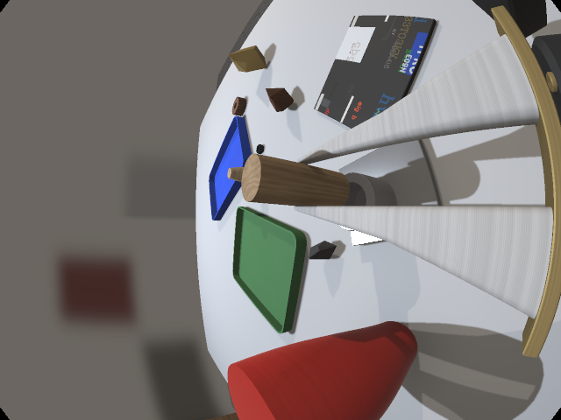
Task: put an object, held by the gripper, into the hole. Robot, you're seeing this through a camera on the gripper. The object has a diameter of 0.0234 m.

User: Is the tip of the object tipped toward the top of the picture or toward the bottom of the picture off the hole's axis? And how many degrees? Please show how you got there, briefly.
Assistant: Tip at (335, 190)
50 mm back along its center line: (263, 179)
If it were straight, that would be at (263, 182)
The difference has a component of 3.5 px toward the top of the picture
At about 2.03 px/mm, that's 3.5 / 2.03 = 1.7 mm
Its tail end leans asin(1.7 / 50) = 2° that way, so its tip points toward the bottom of the picture
So: down, 2 degrees
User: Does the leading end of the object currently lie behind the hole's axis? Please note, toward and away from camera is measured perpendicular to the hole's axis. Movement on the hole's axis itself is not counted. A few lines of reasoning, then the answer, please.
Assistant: Tip at (335, 190), hole at (350, 201)
Gap along the axis ≈ 5.9 mm
Pushed straight in, it lands at (341, 191)
Its miss has a component of 9.7 px away from the viewer
Scale that way ≈ 1.19 px/mm
Offset = 9.7 / 1.19 = 8.2 mm
So: yes
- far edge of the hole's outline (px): (336, 199)
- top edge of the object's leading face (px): (337, 172)
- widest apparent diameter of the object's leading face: 37 px
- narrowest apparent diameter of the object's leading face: 26 px
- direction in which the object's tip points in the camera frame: [0.86, 0.06, 0.51]
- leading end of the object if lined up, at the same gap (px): (344, 201)
